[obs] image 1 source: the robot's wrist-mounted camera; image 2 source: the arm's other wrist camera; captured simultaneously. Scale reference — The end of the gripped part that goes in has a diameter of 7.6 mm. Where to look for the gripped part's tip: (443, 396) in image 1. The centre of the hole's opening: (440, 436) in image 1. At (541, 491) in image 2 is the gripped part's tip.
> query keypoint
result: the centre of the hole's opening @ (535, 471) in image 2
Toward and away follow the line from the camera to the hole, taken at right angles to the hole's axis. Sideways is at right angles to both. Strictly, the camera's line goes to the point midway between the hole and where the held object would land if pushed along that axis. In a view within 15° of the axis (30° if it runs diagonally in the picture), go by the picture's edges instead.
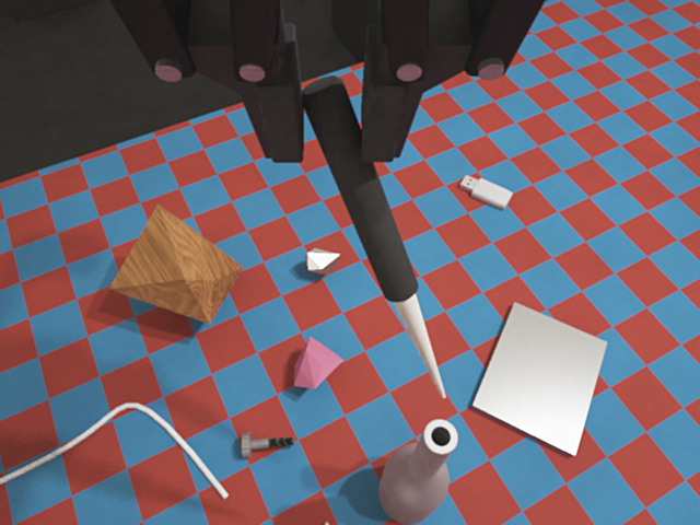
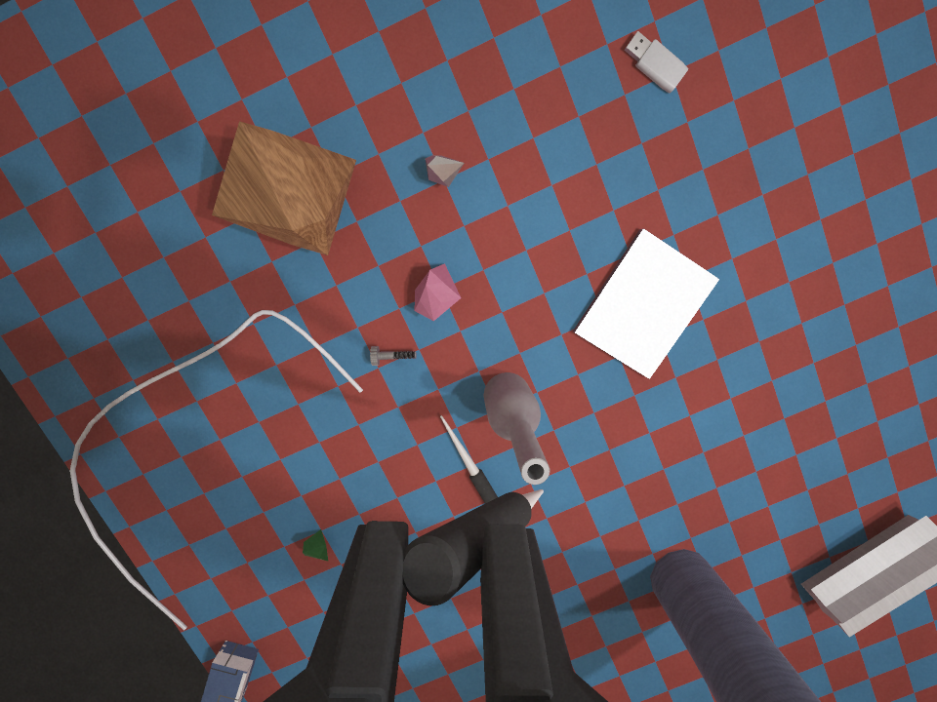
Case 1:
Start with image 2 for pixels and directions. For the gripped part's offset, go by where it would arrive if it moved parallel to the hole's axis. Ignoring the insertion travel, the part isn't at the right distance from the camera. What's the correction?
Move it farther from the camera.
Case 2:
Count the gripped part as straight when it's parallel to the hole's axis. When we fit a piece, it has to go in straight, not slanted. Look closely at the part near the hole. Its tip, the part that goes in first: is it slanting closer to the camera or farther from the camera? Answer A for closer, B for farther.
B
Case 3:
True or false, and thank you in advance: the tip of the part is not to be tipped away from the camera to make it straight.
True
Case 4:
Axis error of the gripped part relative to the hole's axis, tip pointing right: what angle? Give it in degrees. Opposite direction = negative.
11
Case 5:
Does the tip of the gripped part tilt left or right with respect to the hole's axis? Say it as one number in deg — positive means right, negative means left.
11
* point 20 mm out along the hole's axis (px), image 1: (449, 422)
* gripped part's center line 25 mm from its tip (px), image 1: (425, 351)
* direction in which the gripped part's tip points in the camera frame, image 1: [0.34, 0.75, 0.56]
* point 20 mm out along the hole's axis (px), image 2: (543, 492)
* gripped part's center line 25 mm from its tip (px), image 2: (530, 498)
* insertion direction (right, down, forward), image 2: [-0.03, -0.20, 0.98]
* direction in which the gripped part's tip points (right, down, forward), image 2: [0.31, 0.17, 0.94]
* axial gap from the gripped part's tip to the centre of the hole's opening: 30.7 mm
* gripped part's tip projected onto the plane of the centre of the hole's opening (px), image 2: (530, 459)
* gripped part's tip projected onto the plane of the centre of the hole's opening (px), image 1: (431, 421)
